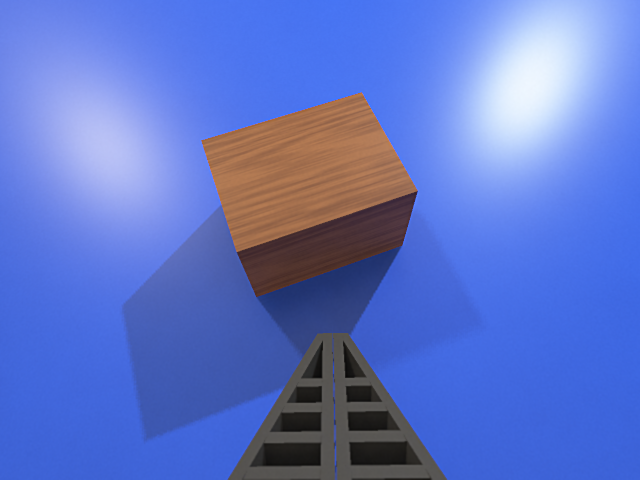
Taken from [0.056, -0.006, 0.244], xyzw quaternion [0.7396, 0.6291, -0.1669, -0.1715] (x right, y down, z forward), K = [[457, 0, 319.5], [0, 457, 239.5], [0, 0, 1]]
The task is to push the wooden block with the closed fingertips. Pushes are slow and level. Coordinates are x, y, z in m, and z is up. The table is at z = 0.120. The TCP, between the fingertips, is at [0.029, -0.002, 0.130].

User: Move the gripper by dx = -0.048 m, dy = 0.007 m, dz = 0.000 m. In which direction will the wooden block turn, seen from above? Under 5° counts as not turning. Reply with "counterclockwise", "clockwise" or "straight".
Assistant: counterclockwise

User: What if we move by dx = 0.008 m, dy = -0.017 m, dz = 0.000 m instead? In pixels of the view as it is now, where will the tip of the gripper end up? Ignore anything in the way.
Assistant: [270, 397]

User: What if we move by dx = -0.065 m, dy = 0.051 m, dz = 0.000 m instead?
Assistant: [455, 125]
